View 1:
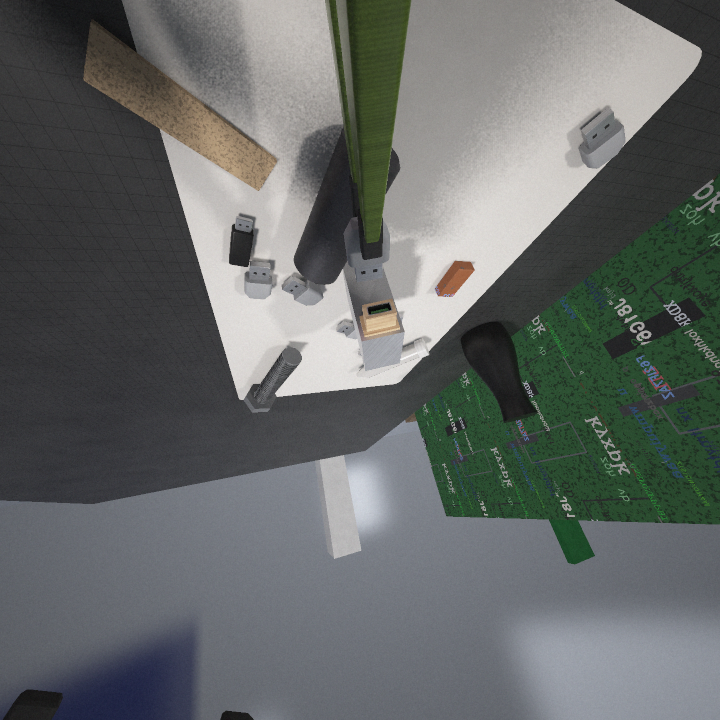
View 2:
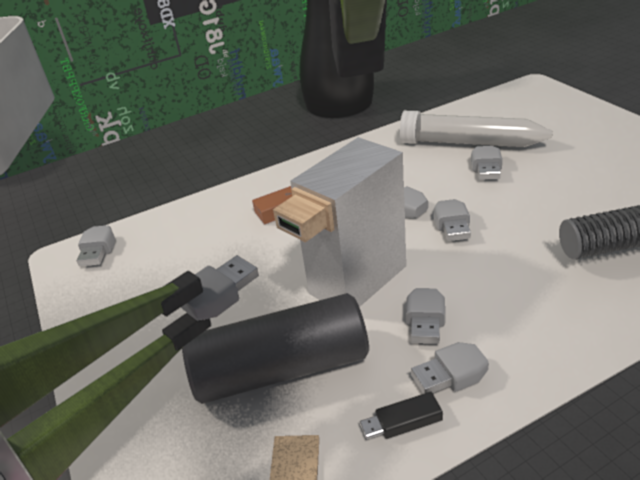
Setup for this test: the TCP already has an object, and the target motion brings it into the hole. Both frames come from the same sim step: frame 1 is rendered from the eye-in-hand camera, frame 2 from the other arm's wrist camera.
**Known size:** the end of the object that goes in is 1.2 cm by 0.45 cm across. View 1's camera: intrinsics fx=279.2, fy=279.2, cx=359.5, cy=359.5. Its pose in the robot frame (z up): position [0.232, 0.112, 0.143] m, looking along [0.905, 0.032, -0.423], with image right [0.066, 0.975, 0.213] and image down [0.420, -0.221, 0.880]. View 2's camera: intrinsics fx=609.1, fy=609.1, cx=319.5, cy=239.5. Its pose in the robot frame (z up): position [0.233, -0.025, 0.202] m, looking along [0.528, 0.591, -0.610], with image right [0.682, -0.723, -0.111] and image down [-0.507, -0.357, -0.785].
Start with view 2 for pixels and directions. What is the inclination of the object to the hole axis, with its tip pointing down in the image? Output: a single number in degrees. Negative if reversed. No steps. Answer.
0
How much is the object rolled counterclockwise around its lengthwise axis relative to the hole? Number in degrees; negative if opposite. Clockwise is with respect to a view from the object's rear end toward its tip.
-3
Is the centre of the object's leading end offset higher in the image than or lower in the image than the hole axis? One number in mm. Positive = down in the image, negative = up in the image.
+3.3
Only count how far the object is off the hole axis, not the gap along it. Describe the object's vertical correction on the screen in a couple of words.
Move it up
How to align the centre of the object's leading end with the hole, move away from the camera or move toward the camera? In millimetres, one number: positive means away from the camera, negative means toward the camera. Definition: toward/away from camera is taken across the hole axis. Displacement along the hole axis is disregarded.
+3.4
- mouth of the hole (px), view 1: (379, 308)
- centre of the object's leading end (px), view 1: (368, 276)
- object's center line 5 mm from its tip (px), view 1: (368, 268)
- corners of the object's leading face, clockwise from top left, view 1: (355, 275), (380, 270), (382, 278), (356, 282)
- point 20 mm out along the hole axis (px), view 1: (379, 284)
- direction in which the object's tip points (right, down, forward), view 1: [0.07, 0.42, 0.91]
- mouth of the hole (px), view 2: (289, 225)
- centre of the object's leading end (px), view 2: (248, 265)
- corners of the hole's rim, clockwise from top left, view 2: (277, 215), (298, 226), (300, 235), (279, 225)
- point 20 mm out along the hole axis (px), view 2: (252, 251)
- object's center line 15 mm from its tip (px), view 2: (217, 286)
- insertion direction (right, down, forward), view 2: [0.68, -0.51, 0.53]
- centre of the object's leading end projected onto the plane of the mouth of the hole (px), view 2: (297, 230)
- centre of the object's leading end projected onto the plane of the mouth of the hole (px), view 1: (370, 310)
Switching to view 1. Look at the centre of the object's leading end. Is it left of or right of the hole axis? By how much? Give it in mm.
left, 4.7 mm
